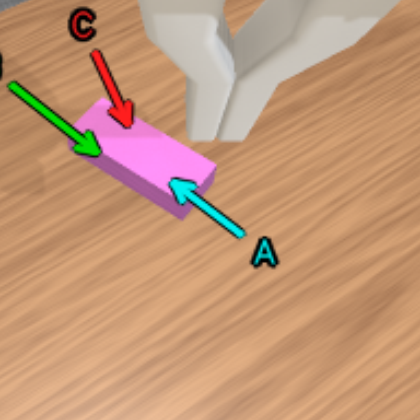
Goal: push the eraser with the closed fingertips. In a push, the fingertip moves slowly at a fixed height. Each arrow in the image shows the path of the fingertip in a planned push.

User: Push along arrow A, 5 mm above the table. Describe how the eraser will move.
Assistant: It slides along with almost no turn.
